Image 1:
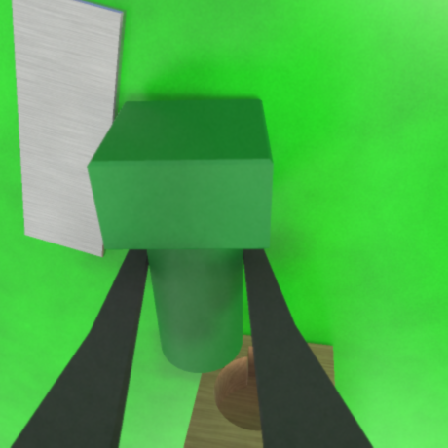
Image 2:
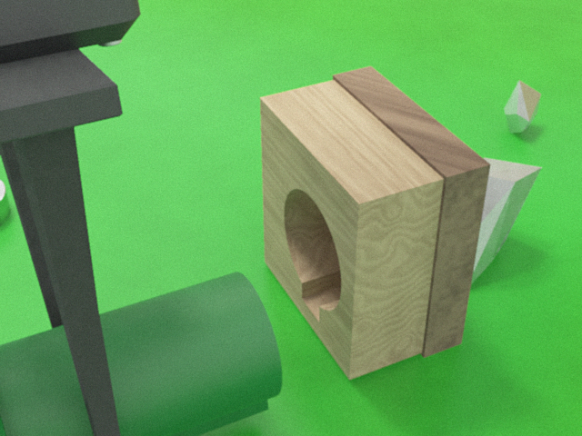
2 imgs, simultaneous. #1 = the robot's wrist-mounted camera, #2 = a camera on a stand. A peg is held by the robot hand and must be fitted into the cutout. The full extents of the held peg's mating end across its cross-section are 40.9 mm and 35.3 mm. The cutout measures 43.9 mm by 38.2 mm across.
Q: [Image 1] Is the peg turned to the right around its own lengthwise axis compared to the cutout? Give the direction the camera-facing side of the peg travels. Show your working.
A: Across its tip, its midline runs from (161, 338) to (242, 338)
Matched to the cutout, that would run from (162, 333) to (241, 343)
So it's rolled about 9° to the right
Final answer: yes

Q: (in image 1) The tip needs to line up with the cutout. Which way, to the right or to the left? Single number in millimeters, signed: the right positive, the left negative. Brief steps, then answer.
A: Tip at (201, 338), cutout at (255, 390)
Gap along the axis ≈ 29.3 mm
Pushed straight in, it lands at (204, 380)
Its miss has a component of 50.5 px to the left
Scale that way ≈ 2.16 px/mm
Offset = 50.5 / 2.16 = 23.4 mm
Final answer: +23.4

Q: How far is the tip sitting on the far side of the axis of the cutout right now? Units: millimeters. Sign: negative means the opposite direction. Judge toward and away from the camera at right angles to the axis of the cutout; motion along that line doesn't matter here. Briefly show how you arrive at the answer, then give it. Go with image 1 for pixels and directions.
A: Image 1: tip at (201, 338), cutout at (255, 390)
Image 2: tip at (254, 333), cutout at (311, 249)
Let g be the gap along the axis, d the offset away from image 1's camera, and s the offset to the right in image 1
s ≈ -23.3 mm
In image 1 it looks 19.4 mm out along the axis: 0.57 g + 0.82 d + 0.08 s = 19.4
In image 2 it looks 21.4 mm out along the axis: 0.93 g + 0.19 d + 0.3 s = 21.4
Solving: g = 29.4 mm, d = 5.5 mm
Final answer: +5.5

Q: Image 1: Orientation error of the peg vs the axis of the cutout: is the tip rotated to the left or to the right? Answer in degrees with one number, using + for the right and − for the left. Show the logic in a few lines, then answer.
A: Tip at (201, 338)
50 mm back along its center line: (195, 246)
If it were straight, that would be at (195, 246)
The difference has a component of 0.0 px to the left
At about 2.71 px/mm, that's 0.0 / 2.71 = 0.0 mm
Its rear end leans asin(0.0 / 50) = 0° that way
Final answer: 0

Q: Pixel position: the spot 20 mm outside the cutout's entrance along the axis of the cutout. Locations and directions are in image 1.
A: (256, 362)

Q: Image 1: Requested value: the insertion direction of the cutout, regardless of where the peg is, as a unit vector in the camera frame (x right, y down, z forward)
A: [0.03, 0.83, 0.55]

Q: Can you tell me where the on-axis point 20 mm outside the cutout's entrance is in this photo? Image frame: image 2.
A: (250, 268)

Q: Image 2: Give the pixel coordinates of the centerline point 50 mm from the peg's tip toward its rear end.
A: (72, 395)

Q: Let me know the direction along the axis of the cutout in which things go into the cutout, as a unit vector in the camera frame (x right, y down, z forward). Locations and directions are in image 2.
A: [0.90, -0.26, 0.35]

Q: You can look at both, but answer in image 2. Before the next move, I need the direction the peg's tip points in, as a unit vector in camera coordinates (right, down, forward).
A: [0.90, -0.26, 0.35]

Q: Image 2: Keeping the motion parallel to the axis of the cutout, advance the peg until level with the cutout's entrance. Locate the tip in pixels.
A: (349, 301)
